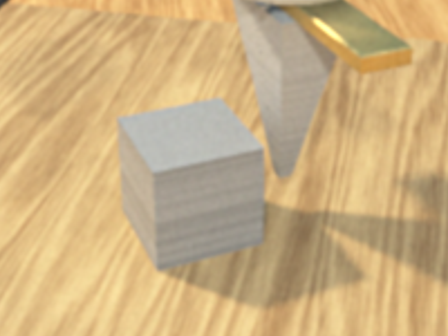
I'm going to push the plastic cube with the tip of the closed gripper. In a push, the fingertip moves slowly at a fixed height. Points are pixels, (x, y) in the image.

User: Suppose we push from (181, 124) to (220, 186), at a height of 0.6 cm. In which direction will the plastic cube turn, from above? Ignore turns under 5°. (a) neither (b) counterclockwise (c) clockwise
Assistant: c
